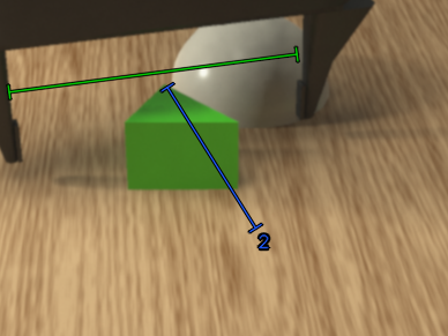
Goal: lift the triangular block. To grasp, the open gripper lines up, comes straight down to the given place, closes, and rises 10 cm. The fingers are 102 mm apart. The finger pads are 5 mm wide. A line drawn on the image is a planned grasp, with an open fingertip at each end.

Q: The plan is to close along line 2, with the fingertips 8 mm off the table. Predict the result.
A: It's held firmly, and lifts cleanly.
